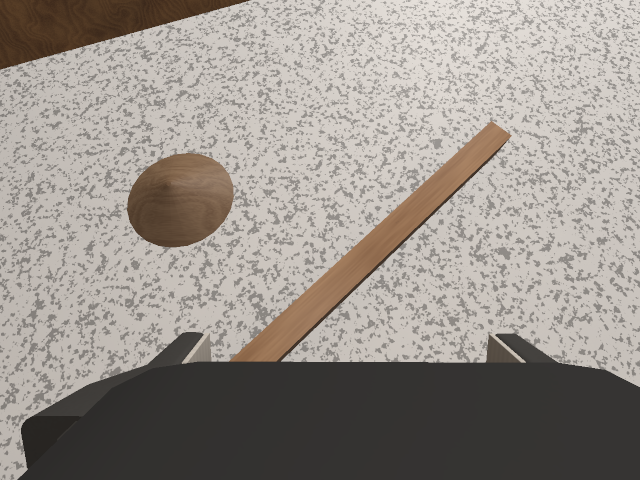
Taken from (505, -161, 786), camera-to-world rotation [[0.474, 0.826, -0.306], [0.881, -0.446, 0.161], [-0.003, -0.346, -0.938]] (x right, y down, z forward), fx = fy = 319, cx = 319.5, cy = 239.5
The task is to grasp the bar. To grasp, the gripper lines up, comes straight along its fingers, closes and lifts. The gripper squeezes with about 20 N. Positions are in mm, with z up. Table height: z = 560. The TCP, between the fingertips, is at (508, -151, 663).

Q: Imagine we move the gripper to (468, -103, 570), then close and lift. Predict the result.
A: It's held firmly, and lifts cleanly.

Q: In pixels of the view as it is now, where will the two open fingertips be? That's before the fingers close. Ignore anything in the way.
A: (298, 266) and (441, 266)

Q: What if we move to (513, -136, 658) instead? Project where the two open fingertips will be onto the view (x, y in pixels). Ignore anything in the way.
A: (256, 343) and (519, 344)

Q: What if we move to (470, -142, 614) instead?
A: (229, 279) and (412, 280)

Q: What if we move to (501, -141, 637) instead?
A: (244, 327) and (466, 328)

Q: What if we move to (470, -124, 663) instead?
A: (239, 233) and (481, 233)

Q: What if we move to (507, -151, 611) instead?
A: (242, 352) and (436, 352)

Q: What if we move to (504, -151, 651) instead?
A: (217, 342) and (464, 343)

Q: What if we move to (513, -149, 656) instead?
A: (226, 360) and (489, 361)
